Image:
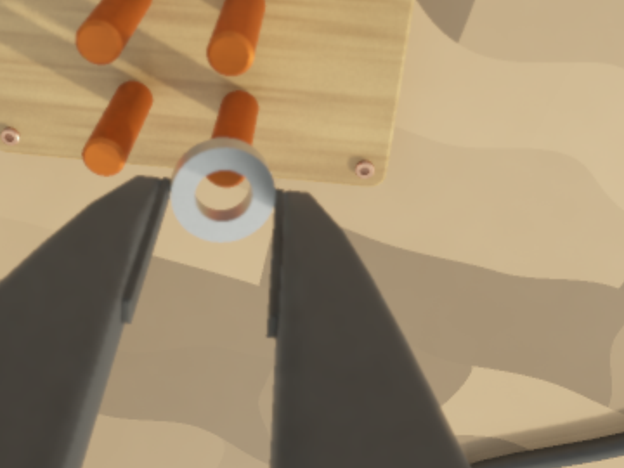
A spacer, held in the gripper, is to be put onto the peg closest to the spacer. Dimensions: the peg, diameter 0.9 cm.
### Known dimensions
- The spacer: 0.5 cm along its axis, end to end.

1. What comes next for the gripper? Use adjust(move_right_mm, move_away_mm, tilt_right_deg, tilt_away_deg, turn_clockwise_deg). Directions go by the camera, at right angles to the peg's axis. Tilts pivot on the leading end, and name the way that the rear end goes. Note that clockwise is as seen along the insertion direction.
adjust(-0.1, -0.8, -10, 9, 0)
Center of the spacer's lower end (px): (221, 184)
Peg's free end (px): (224, 170)
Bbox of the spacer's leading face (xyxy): [170, 137, 271, 229]
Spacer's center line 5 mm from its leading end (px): (223, 195)
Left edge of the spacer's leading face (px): (171, 176)
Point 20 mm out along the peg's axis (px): (210, 227)
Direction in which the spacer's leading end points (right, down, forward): [-0.12, -0.39, 0.91]
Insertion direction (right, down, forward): [0.08, -0.49, 0.87]
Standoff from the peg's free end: 4.0 mm
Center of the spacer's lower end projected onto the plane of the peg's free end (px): (224, 174)
